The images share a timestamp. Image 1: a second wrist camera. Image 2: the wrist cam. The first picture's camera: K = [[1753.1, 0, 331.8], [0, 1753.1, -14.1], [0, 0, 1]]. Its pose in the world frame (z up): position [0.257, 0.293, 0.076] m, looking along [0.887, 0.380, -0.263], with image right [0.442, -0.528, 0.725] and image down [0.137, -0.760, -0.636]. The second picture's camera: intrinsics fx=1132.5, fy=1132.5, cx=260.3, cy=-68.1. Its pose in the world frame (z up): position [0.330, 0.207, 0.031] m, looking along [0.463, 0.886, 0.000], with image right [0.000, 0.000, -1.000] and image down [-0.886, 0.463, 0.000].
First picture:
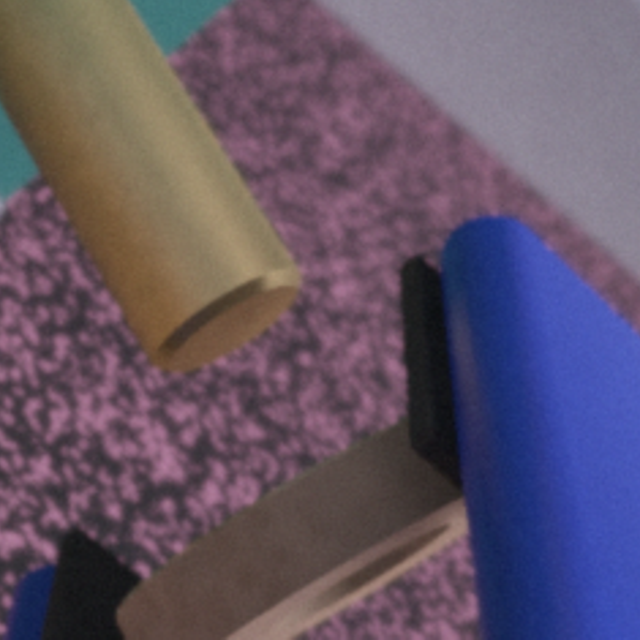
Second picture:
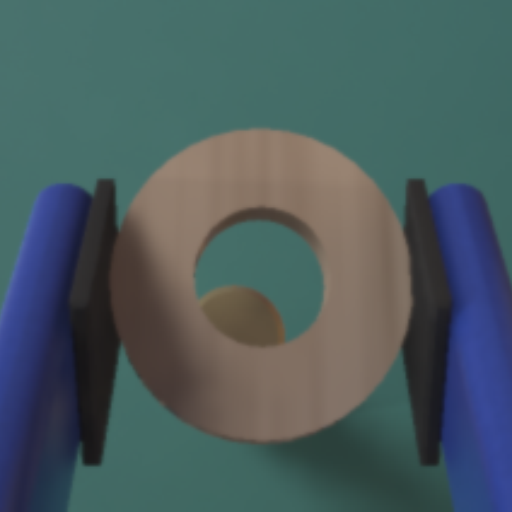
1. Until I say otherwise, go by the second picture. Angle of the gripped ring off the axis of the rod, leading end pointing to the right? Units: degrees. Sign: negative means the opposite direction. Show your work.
Leading end at [259, 286]
10 mm back along its center line: [266, 262]
If it were straight, that would be at [258, 262]
The difference has a component of 7.1 px to the right
At about 12.52 px/mm, that's 7.1 / 12.52 = 0.6 mm
Its tail end leans asin(0.6 / 10) = 3° that way, so its leading end points to the left
Final answer: -3

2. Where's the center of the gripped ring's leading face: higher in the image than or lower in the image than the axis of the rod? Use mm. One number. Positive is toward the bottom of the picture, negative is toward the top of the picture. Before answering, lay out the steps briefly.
Leading end at [259, 286], rod at [233, 337]
Gap along the axis ≈ 9.9 mm
Pushed straight on, it lands at [259, 305]
Its miss has a component of 32.3 px toward the top of the picture
Scale that way ≈ 11.02 px/mm
Offset = 32.3 / 11.02 = 2.9 mm
Final answer: -2.9

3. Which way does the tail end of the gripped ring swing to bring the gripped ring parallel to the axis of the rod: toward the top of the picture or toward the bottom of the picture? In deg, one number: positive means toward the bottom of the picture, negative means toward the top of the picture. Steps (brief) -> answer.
Leading end at [259, 286]
10 mm back along its center line: [266, 262]
If it were straight, that would be at [258, 262]
The difference has a component of 0.7 px toward the top of the picture
At about 12.79 px/mm, that's 0.7 / 12.79 = 0.1 mm
Its tail end leans asin(0.1 / 10) = 1° that way, so its leading end points toward the bottom of the picture
Final answer: 1

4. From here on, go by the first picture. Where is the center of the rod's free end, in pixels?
[233, 329]

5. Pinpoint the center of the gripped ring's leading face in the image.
[318, 500]

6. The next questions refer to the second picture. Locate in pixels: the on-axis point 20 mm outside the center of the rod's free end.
[228, 300]

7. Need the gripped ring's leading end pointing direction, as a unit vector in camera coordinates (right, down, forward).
[-0.06, 0.47, 0.88]

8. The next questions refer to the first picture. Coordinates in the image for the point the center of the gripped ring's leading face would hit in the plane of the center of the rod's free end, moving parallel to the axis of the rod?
[229, 352]
